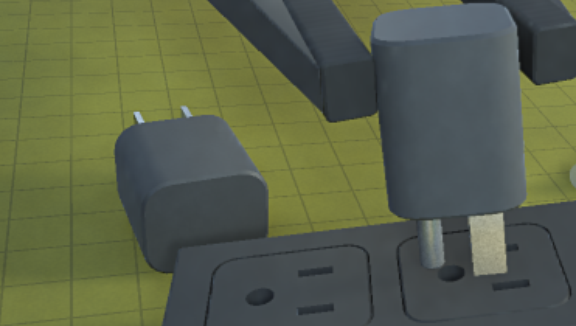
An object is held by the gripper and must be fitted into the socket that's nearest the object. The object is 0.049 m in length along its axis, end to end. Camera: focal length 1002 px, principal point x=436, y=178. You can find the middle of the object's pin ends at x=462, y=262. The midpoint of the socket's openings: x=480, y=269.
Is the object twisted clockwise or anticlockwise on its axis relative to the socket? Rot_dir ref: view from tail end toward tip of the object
clockwise

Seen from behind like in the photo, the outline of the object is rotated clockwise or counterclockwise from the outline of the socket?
clockwise

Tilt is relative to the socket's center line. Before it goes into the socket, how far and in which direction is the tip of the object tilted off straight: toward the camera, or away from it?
10° toward the camera

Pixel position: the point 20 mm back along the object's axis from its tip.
x=454, y=168

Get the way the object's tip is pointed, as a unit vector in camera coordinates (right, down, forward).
[0.09, 0.94, 0.34]

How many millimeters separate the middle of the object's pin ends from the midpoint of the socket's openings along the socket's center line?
2.2 mm

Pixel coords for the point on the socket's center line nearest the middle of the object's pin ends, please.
x=479, y=260

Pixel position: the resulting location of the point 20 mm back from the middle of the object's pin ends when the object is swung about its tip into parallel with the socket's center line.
x=455, y=175

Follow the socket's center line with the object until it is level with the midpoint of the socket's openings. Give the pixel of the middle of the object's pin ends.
x=462, y=271

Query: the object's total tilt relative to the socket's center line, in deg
10
